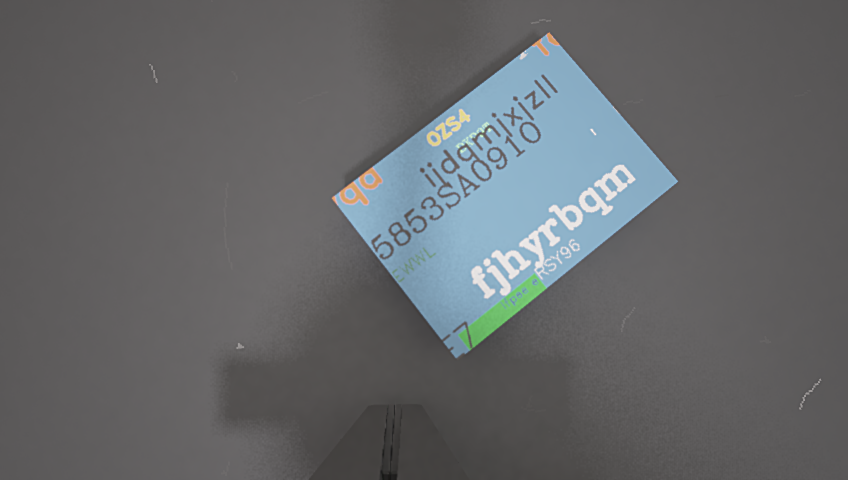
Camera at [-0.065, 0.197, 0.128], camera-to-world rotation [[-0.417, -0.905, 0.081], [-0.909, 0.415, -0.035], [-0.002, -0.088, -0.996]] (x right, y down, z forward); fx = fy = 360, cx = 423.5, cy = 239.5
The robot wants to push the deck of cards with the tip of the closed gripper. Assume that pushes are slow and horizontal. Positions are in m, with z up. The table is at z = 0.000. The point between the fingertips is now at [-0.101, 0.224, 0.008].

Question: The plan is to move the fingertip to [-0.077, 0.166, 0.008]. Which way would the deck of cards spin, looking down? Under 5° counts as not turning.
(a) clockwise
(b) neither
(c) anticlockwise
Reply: c

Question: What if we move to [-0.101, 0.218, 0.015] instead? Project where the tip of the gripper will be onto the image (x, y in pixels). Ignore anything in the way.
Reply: [412, 410]

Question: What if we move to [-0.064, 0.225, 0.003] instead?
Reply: [348, 302]
